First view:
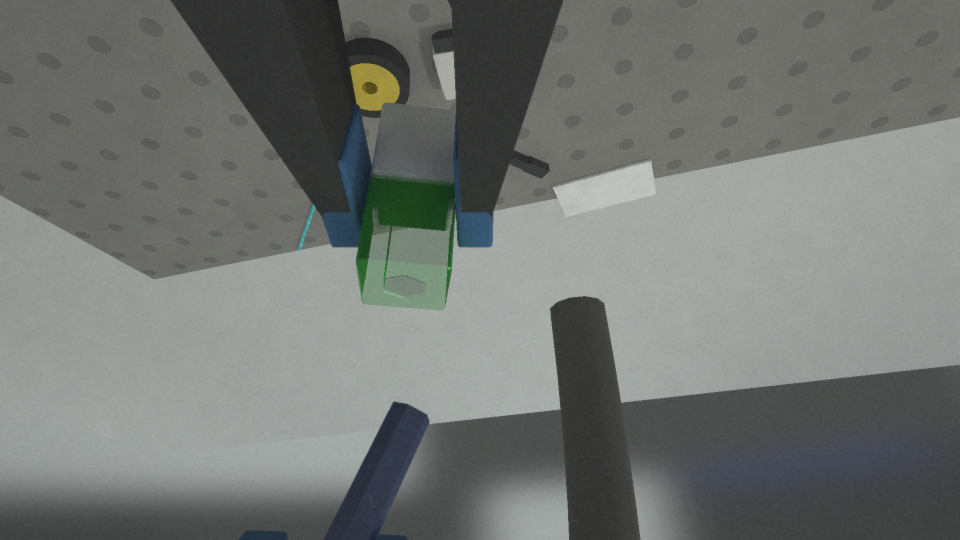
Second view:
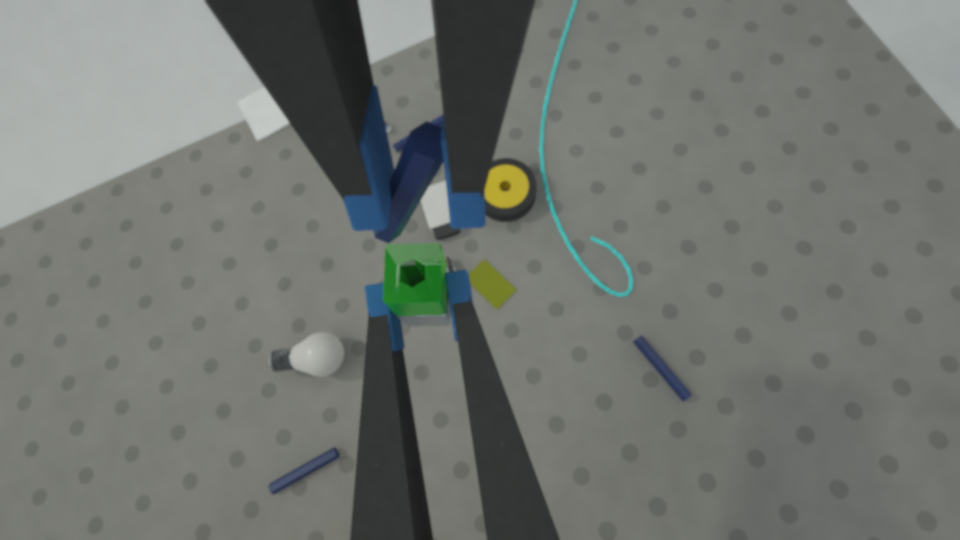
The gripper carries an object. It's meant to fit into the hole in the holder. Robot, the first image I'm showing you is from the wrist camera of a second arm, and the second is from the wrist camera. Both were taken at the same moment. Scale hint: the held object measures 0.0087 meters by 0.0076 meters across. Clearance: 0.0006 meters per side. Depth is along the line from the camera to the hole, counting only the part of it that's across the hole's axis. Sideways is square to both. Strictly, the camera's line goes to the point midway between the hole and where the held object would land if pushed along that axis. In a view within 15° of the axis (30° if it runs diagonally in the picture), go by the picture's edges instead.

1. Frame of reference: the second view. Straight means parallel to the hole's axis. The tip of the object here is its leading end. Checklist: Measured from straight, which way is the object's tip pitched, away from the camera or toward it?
The tip is pitched 11° away from the camera.
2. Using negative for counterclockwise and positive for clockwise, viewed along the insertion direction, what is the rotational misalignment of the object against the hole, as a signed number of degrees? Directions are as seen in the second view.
-12°
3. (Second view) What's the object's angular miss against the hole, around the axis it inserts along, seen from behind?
12 degrees counterclockwise
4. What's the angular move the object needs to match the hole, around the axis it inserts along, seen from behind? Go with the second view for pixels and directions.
12 degrees clockwise
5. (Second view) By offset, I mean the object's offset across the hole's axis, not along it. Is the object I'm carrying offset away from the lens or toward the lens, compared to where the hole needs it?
It's offset away from the lens.
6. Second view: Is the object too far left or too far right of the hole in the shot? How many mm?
Left, 1 mm
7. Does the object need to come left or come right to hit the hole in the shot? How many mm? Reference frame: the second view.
Right, 1 mm
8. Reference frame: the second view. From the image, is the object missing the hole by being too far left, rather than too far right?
Yes
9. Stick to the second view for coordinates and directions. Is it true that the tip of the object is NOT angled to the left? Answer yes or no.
no
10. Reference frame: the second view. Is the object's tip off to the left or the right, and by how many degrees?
The left, 18°
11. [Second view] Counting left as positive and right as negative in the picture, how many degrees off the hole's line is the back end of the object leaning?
-18°
